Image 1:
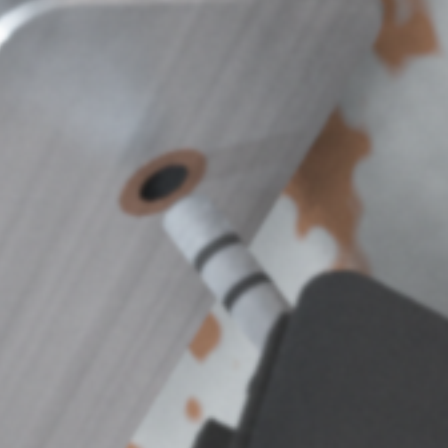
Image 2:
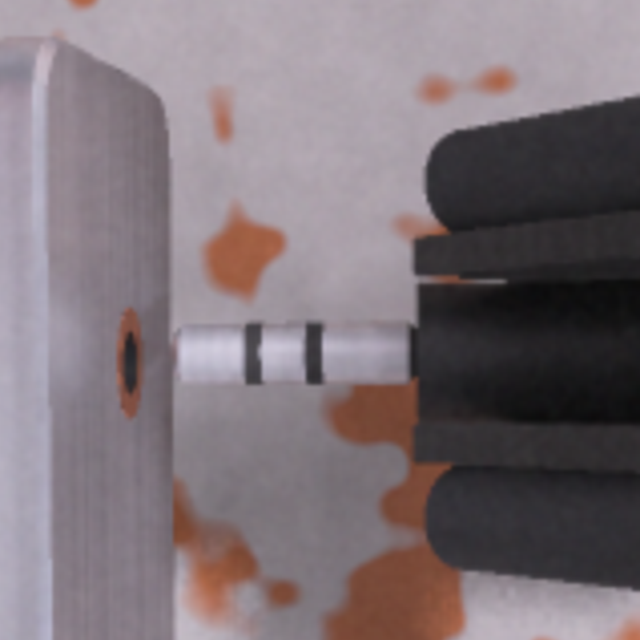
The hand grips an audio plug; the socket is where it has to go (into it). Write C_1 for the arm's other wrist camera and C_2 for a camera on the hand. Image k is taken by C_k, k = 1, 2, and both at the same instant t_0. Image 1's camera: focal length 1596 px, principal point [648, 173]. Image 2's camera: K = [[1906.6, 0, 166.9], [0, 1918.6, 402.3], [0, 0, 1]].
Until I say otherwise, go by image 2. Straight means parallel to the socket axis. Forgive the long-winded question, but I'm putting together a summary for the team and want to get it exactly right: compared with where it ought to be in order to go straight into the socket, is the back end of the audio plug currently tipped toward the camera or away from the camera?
Away
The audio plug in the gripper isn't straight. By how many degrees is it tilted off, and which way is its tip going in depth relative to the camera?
2°, tip toward the camera
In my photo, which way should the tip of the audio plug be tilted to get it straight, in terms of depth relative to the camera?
Away from the camera
